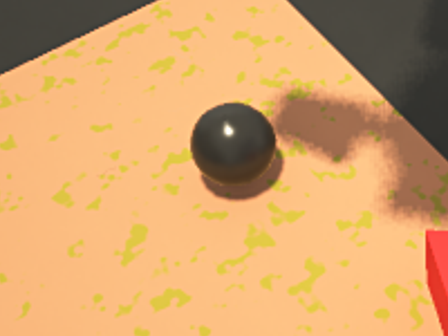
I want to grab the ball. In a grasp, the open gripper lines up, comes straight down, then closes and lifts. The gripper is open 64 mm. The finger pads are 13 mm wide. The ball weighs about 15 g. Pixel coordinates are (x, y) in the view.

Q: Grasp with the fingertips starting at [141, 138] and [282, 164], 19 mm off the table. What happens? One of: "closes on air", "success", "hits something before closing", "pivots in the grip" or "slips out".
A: success
